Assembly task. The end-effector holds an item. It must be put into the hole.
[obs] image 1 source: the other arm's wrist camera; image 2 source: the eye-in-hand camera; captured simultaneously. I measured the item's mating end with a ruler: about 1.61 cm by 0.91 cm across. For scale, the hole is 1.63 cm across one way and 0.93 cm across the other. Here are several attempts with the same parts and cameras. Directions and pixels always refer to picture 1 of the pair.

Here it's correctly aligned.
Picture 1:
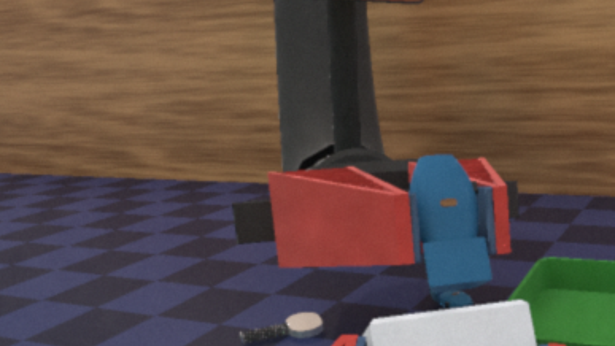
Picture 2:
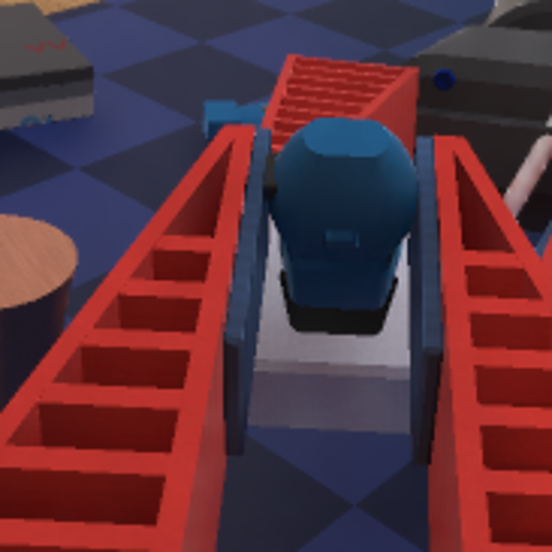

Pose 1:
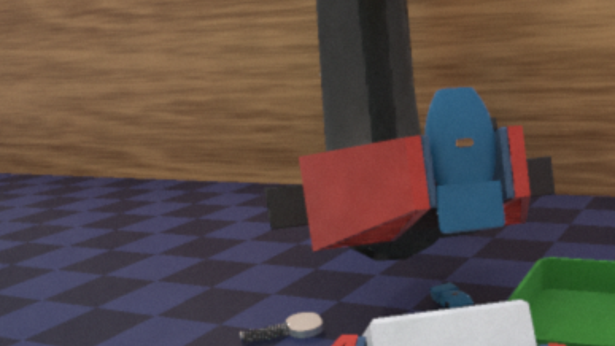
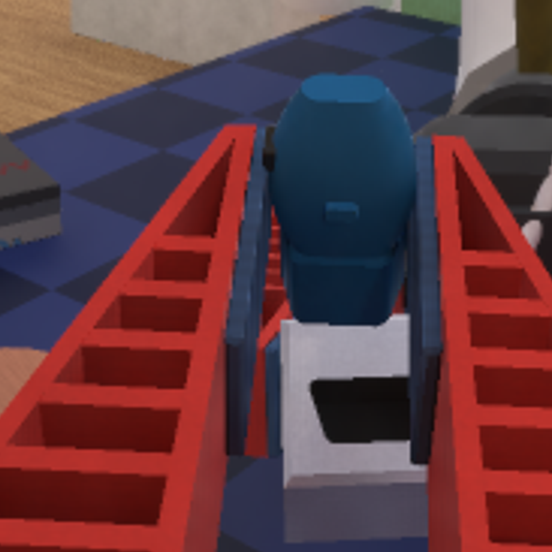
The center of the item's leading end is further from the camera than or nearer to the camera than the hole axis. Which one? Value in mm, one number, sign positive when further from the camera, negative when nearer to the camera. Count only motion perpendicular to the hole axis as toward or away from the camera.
-4.5
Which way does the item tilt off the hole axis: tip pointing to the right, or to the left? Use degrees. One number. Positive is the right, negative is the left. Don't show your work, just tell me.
-4
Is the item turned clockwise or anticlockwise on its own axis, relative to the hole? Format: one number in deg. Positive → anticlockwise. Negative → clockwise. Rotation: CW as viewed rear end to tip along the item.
-5
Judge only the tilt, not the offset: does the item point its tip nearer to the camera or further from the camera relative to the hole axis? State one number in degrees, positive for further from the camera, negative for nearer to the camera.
12
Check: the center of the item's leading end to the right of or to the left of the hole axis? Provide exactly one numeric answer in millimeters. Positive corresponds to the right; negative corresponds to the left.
5.4

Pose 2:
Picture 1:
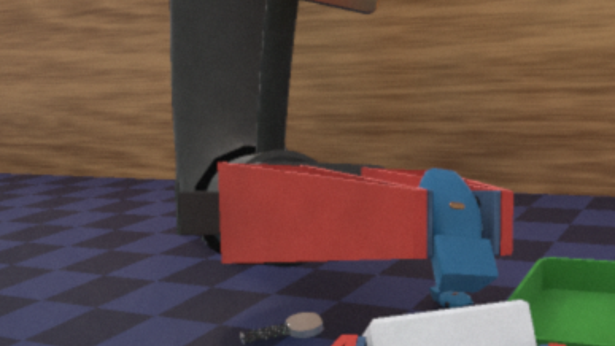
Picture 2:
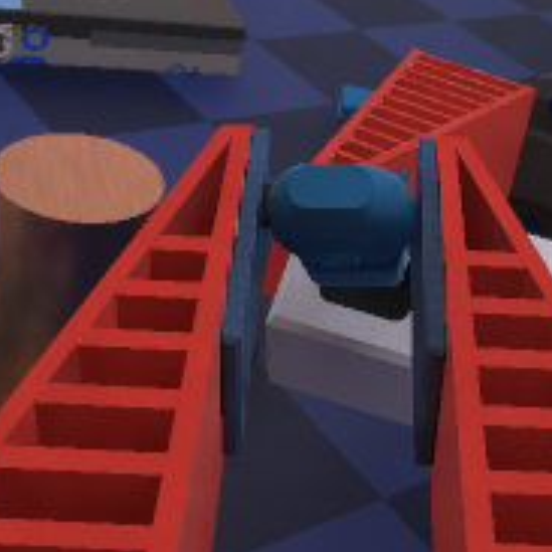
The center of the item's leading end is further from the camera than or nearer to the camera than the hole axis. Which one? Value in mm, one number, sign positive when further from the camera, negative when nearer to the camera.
1.0
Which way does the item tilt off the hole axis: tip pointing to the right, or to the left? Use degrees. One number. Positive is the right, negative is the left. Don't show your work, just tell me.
2
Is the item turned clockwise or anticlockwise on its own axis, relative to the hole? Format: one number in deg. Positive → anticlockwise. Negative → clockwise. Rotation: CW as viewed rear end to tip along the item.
15
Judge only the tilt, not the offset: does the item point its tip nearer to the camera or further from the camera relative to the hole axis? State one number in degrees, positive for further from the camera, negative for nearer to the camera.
-16
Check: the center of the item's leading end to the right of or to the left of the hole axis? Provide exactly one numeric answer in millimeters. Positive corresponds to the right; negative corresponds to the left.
1.7

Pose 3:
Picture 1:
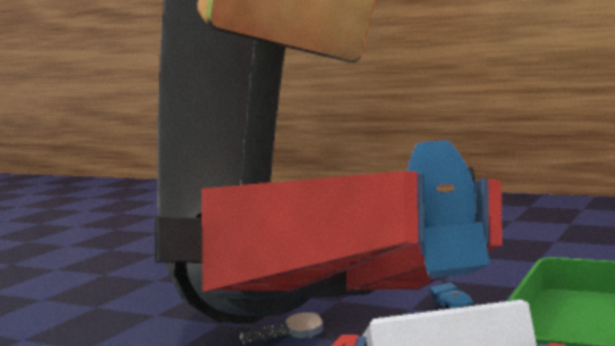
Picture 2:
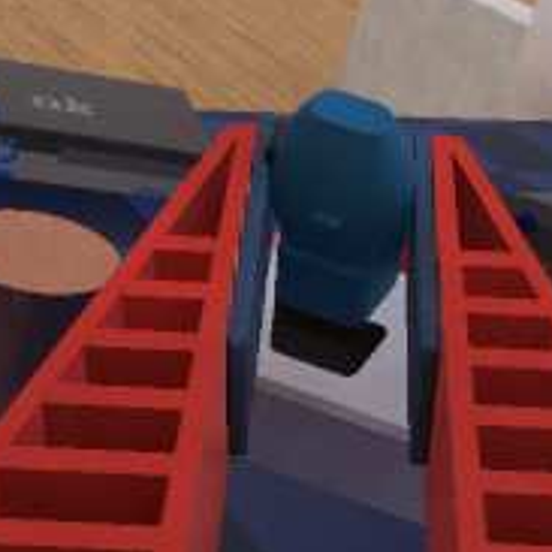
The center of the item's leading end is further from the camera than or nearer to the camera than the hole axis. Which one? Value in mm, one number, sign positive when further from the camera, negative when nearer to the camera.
0.0
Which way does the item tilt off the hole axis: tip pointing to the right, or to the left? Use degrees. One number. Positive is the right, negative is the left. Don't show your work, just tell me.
0
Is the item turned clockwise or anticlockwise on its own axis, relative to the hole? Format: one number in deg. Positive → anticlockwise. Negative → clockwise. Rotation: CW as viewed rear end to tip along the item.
0
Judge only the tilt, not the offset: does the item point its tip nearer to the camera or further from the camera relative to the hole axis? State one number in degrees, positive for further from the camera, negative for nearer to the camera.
0
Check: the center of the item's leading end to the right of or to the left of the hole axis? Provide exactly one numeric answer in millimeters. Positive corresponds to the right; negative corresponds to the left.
0.0

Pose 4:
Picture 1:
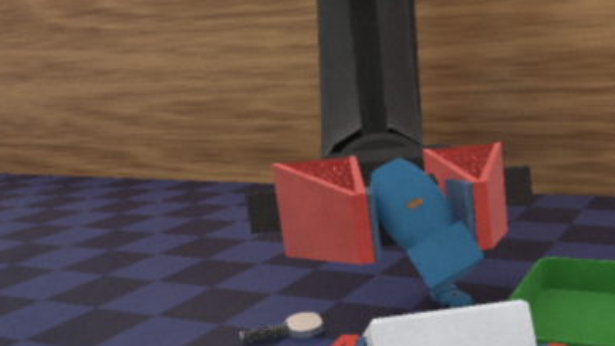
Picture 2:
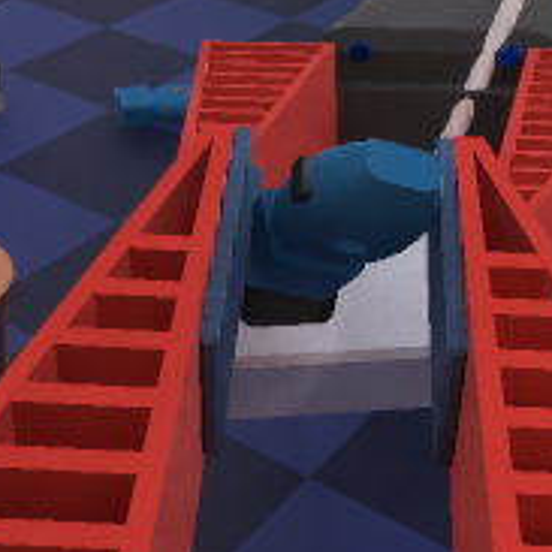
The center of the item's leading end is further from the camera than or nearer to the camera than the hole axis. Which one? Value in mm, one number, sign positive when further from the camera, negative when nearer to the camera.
0.0
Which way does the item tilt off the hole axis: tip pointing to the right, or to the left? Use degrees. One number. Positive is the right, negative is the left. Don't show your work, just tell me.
22
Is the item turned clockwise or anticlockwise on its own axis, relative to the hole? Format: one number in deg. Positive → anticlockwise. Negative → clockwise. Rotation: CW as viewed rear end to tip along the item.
-7
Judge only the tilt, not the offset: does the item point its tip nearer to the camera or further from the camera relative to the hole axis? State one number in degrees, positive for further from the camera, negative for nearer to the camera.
-1
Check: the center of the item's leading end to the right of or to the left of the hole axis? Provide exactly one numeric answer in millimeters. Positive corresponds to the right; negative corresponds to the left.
0.0

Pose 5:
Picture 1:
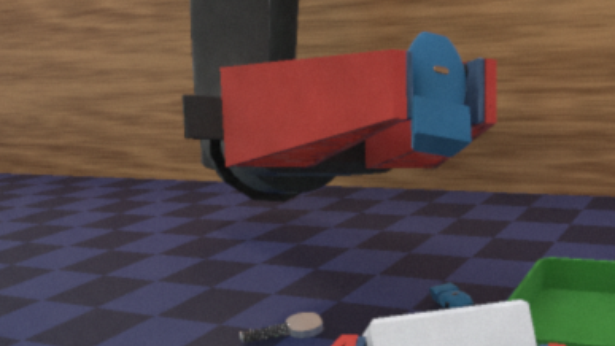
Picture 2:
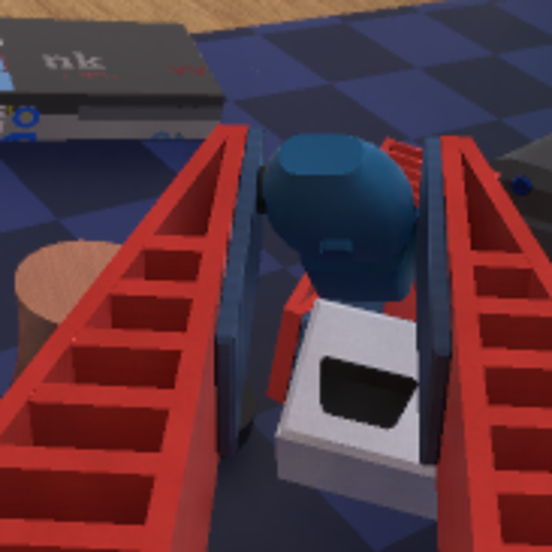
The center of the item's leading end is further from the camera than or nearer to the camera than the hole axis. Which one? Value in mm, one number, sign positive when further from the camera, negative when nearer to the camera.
1.4
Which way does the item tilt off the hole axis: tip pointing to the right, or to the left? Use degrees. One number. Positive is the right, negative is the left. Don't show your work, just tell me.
-6
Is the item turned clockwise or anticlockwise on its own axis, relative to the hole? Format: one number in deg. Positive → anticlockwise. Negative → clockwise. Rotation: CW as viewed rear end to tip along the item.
9
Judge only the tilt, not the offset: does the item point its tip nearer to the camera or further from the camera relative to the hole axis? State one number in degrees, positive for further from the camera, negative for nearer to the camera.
-9
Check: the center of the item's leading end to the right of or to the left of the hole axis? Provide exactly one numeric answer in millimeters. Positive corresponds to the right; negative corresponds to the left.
1.2
